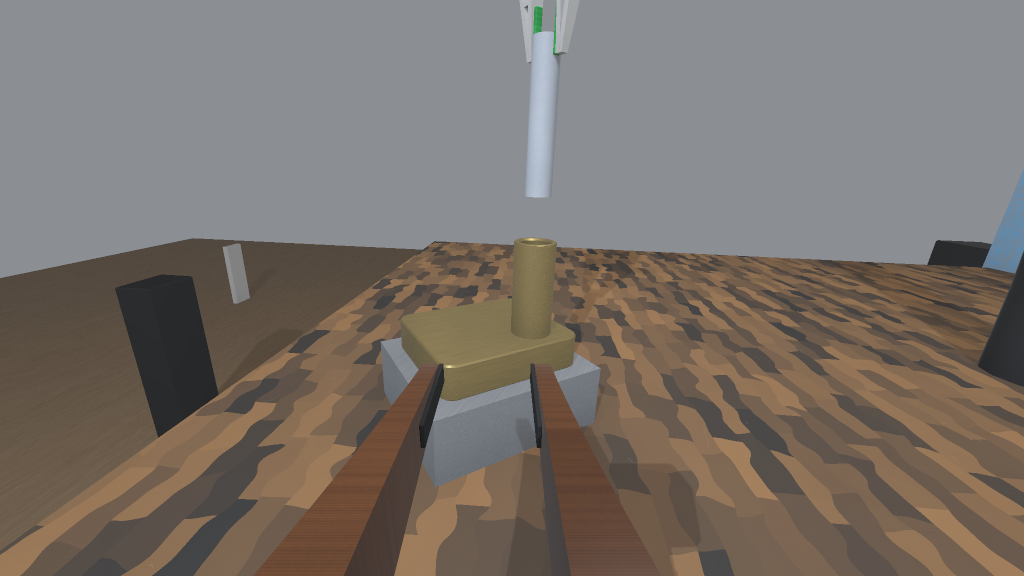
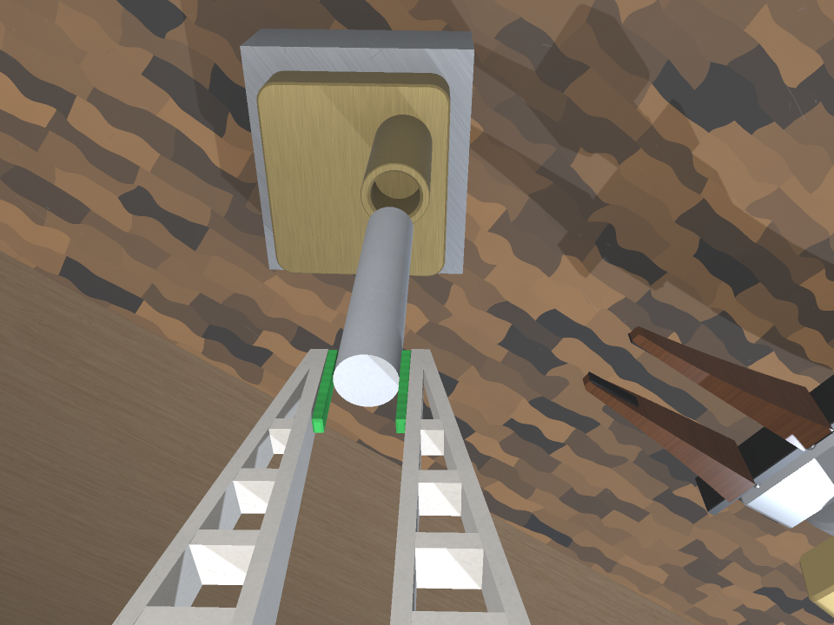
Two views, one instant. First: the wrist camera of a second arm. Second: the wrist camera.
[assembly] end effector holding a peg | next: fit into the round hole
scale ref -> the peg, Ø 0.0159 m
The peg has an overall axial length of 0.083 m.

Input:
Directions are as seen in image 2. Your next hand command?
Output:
It's lined up and straight, so push it straight in.
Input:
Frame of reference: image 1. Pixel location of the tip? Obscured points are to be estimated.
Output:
x=538, y=196
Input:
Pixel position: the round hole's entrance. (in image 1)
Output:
x=535, y=241
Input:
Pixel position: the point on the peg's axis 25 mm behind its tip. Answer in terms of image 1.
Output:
x=540, y=152
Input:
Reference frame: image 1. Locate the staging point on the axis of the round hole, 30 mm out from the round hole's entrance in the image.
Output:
x=538, y=191
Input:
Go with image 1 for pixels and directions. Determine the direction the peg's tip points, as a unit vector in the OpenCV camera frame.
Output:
[-0.04, 0.95, 0.30]
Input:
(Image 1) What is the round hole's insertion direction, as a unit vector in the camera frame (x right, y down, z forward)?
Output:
[-0.03, 0.95, 0.31]
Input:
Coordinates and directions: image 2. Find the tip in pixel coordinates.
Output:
x=390, y=228
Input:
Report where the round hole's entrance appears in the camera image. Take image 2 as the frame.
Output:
x=395, y=196
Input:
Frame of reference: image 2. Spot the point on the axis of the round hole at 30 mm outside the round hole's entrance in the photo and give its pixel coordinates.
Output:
x=389, y=232
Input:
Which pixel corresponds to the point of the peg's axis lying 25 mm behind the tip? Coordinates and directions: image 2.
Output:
x=384, y=263
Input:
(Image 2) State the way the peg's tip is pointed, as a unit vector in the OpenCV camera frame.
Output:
[0.04, -0.54, 0.84]
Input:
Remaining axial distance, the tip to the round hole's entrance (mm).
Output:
27 mm
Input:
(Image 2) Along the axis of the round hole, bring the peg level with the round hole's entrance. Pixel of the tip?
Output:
x=395, y=196
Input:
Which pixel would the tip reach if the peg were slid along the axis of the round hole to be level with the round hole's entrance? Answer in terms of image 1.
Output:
x=535, y=241
